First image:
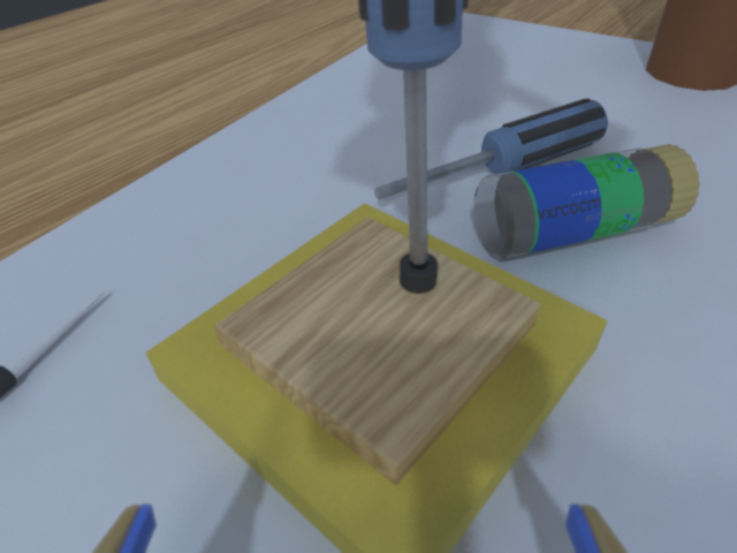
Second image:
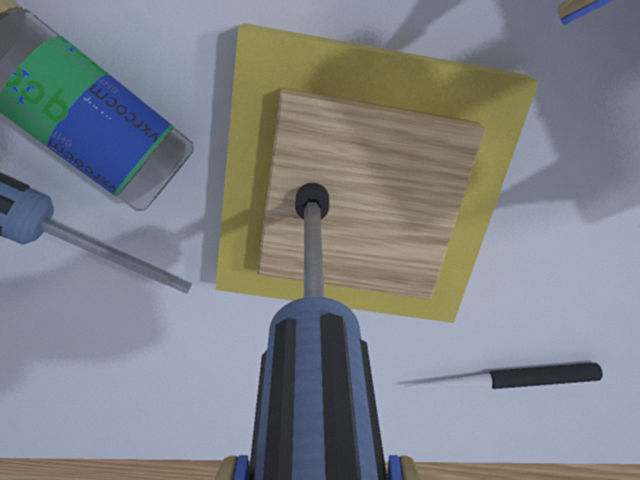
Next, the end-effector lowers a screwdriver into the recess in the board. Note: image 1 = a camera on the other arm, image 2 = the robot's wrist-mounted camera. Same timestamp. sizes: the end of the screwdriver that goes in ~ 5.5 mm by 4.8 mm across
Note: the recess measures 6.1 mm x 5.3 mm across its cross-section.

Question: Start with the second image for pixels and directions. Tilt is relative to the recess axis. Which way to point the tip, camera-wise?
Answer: Away from the camera.
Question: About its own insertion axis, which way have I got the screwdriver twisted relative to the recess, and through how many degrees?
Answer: Counterclockwise, through 10 degrees.
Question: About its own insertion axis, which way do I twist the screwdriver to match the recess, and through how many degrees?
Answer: Clockwise, through 10 degrees.
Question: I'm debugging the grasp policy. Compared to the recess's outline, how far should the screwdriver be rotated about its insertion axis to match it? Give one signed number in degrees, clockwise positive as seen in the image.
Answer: 10°
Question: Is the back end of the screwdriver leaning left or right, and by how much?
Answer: Right, 2°
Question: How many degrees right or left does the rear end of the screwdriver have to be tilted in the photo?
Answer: 2° left.
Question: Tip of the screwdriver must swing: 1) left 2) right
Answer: 2
